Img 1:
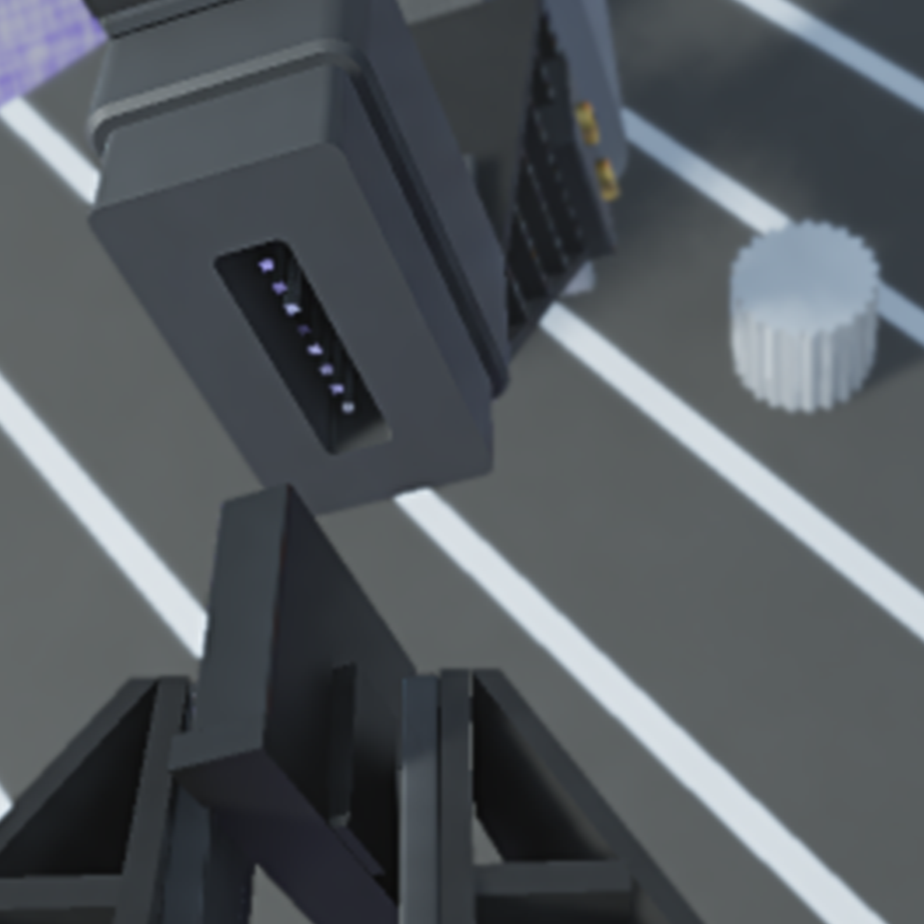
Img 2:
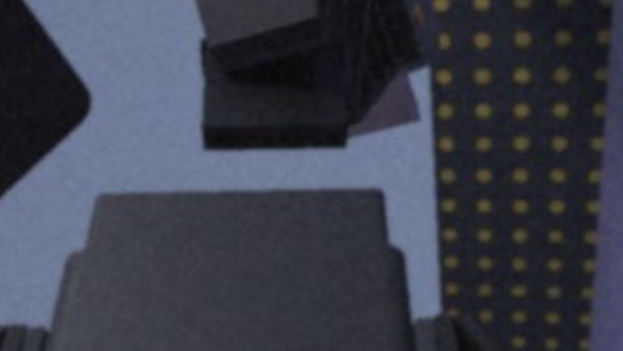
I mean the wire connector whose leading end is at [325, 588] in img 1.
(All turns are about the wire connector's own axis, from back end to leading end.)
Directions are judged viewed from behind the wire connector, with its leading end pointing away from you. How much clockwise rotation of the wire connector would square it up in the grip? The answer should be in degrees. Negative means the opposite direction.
20
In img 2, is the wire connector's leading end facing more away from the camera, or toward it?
Toward
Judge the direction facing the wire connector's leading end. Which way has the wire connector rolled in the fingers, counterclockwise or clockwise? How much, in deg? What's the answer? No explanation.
20 degrees clockwise
